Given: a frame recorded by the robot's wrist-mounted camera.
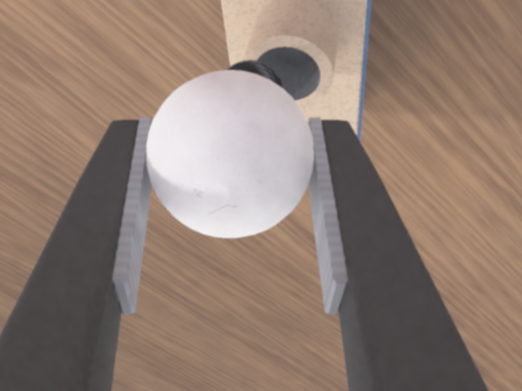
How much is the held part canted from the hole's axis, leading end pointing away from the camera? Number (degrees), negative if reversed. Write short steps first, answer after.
If it were straight, the held part would be seen about 40° from end-on
It's seen about 21° from end-on
Its back end leans 40 - 21 = 19° towards the camera, so its leading end points away from the camera
=> 19
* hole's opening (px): (286, 75)
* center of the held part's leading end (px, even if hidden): (251, 90)
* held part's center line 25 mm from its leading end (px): (238, 130)
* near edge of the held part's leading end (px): (257, 62)
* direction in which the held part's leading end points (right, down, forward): [0.14, -0.46, 0.88]
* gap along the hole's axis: 9.7 mm
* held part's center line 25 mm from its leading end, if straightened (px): (231, 161)
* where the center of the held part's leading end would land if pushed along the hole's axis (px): (257, 67)
